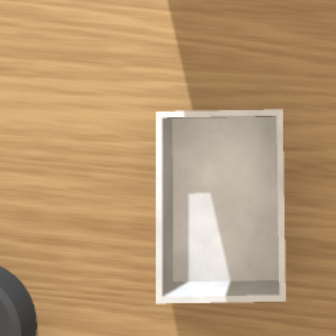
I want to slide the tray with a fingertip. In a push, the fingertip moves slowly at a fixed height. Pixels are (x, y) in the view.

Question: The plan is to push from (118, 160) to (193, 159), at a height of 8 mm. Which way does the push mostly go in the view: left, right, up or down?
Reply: right

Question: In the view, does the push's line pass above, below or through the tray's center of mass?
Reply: Above it

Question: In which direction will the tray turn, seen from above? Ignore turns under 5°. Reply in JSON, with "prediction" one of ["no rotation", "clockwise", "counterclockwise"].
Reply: {"prediction": "clockwise"}
